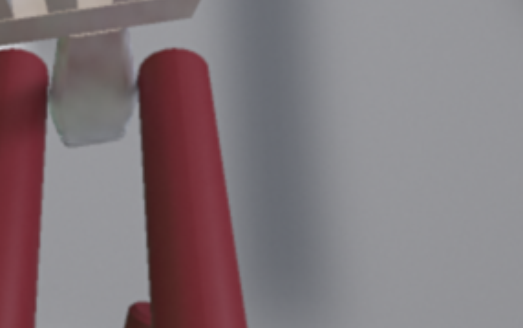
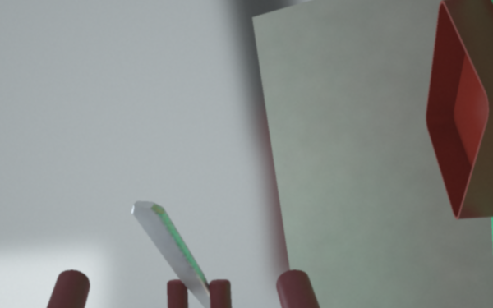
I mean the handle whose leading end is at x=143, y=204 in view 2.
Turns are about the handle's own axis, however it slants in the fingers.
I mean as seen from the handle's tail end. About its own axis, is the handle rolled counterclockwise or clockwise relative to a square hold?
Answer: counterclockwise
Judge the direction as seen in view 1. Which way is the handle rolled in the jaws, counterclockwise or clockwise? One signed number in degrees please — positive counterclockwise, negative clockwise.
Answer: 9
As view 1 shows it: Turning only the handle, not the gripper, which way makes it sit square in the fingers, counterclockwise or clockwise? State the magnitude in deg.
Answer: 9° clockwise
